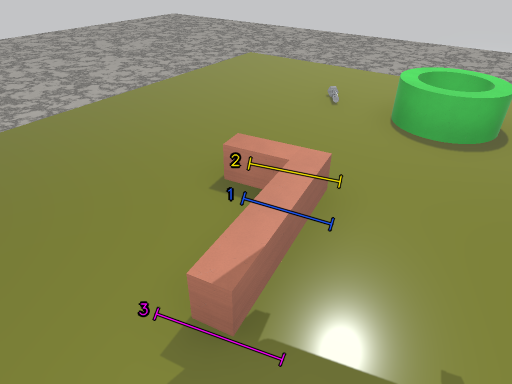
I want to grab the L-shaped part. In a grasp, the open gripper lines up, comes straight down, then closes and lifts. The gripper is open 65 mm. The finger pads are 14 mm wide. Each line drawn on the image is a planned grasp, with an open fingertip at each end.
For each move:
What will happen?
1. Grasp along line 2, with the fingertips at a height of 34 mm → The fingers miss it, and close on air.
